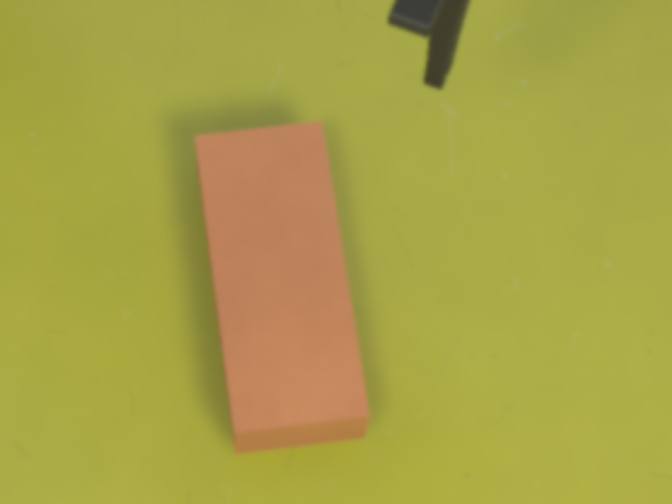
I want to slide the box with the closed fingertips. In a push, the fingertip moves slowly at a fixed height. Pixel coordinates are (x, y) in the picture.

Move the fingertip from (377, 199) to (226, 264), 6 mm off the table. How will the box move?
It slides, and turns counterclockwise by about 35° (seen from above).
